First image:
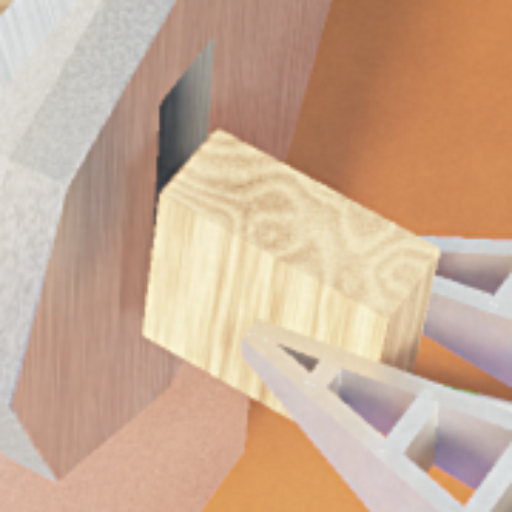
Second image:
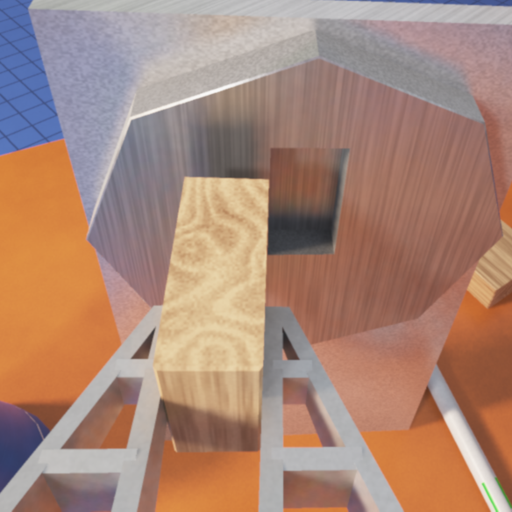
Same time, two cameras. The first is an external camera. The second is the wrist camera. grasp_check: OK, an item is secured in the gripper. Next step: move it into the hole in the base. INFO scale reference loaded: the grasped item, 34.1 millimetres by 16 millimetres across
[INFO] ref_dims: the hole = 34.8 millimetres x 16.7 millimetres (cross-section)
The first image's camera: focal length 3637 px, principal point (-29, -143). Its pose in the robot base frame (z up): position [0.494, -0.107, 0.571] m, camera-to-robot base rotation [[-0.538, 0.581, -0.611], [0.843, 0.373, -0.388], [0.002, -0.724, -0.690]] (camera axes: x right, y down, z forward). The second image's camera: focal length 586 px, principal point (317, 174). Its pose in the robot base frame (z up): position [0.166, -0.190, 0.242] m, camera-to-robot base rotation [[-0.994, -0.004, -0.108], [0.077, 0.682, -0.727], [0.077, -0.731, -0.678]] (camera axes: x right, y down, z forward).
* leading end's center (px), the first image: (177, 231)
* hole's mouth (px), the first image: (182, 144)
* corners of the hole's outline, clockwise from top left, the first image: (214, 35), (204, 184), (151, 251), (160, 102)
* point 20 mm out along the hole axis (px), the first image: (294, 196)
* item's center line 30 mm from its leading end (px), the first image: (346, 325)
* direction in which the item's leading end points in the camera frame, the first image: [-0.82, -0.43, 0.38]
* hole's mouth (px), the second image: (305, 206)
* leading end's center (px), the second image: (229, 231)
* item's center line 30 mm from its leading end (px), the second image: (218, 364)
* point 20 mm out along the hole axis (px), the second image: (311, 276)
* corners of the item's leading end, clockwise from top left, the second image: (188, 177), (265, 179), (263, 276), (199, 275)
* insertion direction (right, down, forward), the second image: [-0.08, -0.68, 0.73]
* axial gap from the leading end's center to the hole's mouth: 8.8 mm
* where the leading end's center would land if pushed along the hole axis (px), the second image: (230, 202)
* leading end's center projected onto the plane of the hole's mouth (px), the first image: (128, 208)

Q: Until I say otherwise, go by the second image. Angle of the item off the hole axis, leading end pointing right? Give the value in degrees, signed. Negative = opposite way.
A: 2.2

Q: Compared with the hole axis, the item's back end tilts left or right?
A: left

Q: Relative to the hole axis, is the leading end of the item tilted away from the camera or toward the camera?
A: toward

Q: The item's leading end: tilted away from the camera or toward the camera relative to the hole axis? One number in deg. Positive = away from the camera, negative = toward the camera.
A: -2.8

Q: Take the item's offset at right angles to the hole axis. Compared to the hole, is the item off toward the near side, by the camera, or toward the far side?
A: Toward the near side, 1.8 mm.

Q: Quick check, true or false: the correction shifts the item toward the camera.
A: False

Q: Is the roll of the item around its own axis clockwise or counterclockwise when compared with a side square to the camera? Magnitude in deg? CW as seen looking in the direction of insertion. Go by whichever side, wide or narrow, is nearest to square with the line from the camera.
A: counterclockwise, 4.7°

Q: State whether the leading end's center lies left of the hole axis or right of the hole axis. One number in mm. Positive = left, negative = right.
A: 16.8
